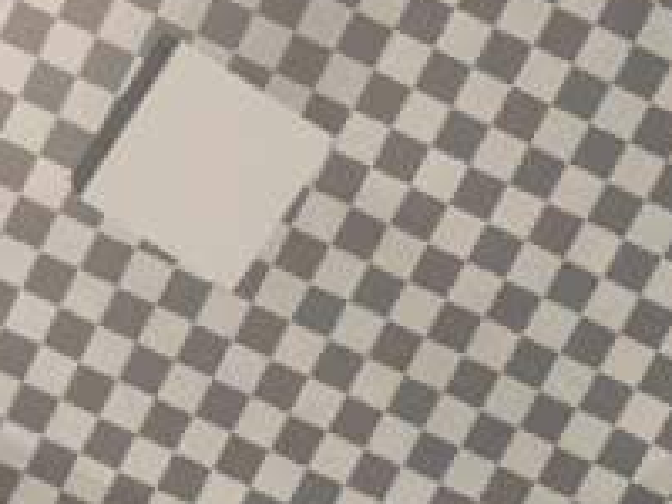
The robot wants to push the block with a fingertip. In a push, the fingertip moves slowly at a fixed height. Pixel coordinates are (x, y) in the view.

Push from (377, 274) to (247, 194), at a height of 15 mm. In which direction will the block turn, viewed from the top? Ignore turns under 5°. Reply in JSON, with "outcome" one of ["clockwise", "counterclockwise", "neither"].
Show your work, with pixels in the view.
In the view, it goes mostly left.
The center of mass is at (195, 159).
The push's line passes through the center of mass.
Pushing left, through the center of mass, slides it with almost no turn.
Answer: {"outcome": "neither"}
